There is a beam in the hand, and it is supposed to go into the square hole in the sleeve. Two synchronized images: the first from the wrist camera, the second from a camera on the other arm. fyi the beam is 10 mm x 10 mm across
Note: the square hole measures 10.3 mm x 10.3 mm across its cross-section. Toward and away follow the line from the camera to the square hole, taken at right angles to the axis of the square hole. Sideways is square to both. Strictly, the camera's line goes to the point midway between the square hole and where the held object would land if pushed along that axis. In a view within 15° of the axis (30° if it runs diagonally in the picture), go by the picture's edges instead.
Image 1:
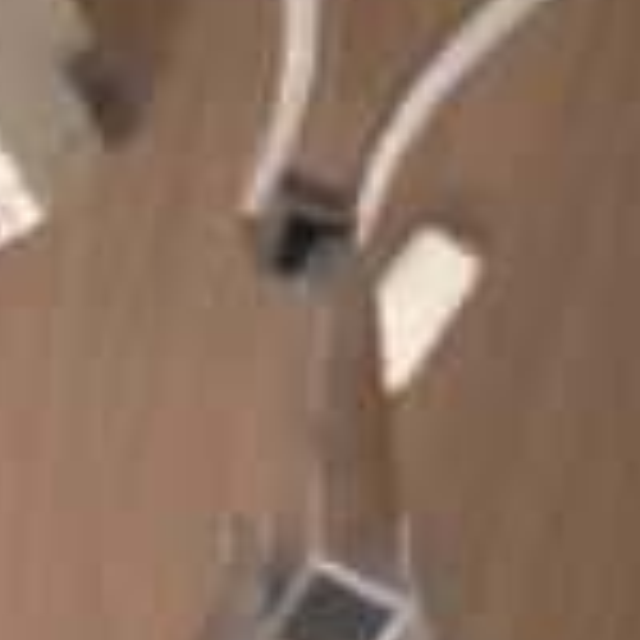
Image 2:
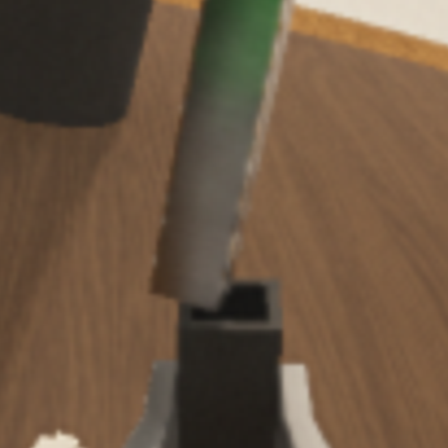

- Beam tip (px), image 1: [335, 272]
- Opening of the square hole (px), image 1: [309, 248]
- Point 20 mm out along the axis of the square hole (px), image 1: [328, 287]
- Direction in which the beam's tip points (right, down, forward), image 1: [0.05, -0.40, 0.91]
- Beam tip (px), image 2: [192, 285]
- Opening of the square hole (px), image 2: [230, 302]
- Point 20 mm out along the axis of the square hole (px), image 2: [233, 163]
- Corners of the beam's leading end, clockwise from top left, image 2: [166, 260], [234, 279], [219, 312], [147, 292]
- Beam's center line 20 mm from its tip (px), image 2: [219, 150]
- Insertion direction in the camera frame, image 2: [0.00, 0.83, 0.56]
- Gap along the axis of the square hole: 1 mm
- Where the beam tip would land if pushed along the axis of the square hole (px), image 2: [192, 292]
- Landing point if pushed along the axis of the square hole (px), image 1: [334, 270]

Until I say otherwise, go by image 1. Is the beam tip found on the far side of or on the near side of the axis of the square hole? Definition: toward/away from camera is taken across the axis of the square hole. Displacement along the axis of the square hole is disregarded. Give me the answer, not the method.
Far side

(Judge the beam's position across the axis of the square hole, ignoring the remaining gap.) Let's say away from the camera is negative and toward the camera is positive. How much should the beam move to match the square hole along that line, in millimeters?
+5 mm

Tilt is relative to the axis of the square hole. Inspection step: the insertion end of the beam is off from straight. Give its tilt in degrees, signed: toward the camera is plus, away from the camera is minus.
-7.3°

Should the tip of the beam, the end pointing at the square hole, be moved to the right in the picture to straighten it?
No

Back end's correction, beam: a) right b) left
a

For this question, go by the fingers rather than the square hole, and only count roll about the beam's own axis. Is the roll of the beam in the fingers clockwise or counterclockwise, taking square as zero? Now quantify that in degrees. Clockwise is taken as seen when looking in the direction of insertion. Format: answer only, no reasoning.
Clockwise, 30.4°

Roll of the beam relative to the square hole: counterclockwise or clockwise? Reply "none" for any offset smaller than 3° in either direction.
Clockwise

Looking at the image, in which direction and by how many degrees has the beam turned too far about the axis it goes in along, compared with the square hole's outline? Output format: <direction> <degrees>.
clockwise 11.1
